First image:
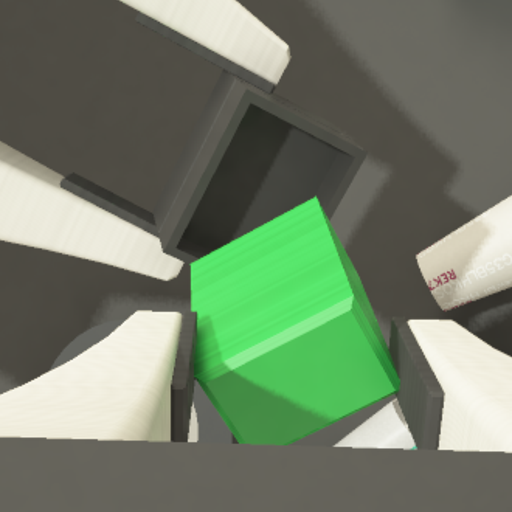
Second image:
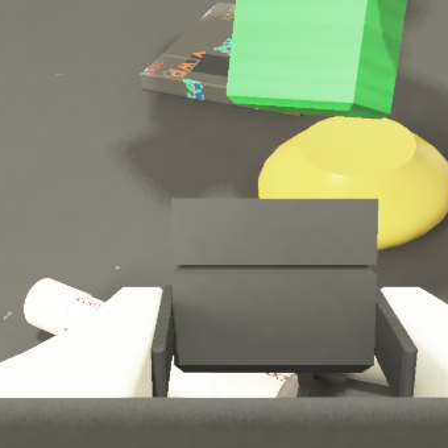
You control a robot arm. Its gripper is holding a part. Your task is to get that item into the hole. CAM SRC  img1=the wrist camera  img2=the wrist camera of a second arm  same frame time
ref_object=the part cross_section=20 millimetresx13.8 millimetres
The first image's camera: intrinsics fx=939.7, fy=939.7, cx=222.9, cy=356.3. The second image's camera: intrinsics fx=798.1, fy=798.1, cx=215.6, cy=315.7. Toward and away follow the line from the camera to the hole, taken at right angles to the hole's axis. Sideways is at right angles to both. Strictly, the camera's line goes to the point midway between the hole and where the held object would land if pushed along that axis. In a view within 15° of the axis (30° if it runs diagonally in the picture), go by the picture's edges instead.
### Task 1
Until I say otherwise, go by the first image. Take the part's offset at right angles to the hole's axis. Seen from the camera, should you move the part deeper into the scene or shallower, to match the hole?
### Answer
Shallower

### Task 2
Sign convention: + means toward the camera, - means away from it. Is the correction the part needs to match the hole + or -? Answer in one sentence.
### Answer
The correction is +.

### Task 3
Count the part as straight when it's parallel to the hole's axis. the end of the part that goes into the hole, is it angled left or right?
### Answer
right

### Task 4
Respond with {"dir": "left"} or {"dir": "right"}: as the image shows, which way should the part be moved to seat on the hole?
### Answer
{"dir": "right"}

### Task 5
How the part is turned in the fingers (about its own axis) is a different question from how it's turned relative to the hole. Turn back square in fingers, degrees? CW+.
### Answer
+30.6°

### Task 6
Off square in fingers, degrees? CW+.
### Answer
-30.6°

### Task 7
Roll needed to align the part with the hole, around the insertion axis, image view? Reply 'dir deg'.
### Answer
ccw 32.7

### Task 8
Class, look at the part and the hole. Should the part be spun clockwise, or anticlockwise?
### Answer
anticlockwise

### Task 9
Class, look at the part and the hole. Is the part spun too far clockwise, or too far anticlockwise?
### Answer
clockwise
